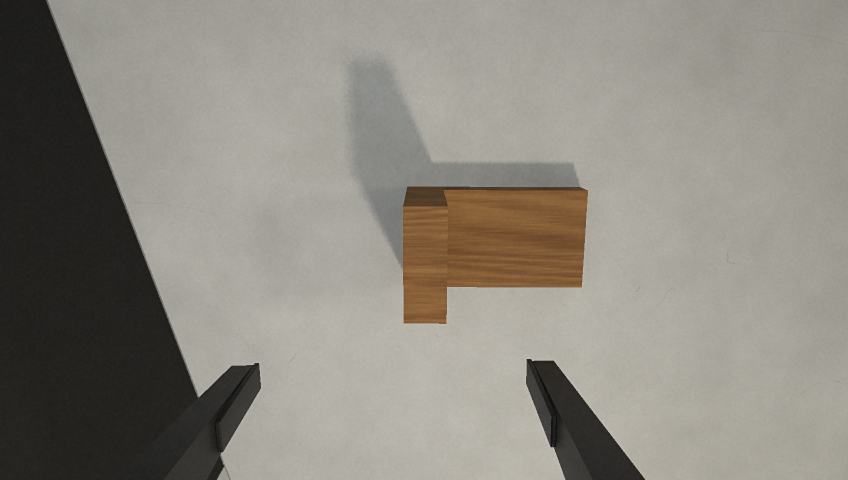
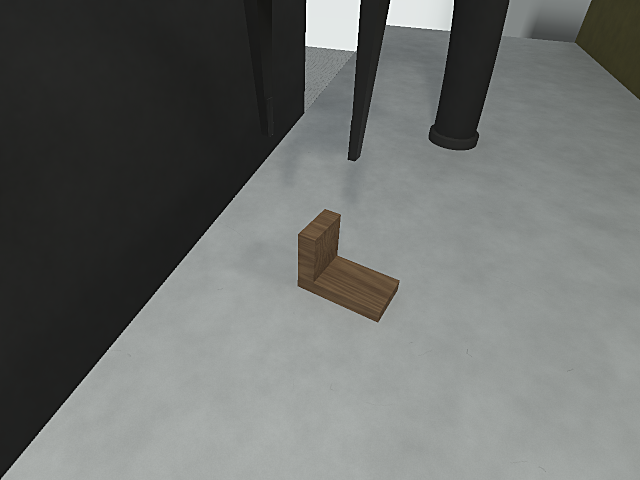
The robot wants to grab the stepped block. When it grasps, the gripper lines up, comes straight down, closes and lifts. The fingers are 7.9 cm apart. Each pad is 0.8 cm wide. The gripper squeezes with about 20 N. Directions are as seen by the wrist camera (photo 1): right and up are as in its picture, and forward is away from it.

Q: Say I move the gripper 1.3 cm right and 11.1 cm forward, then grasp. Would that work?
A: No.

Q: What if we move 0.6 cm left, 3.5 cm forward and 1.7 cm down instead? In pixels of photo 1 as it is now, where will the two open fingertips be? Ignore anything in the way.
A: (270, 400) and (491, 397)

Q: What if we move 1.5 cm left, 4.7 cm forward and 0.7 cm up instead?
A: (257, 327) and (465, 324)
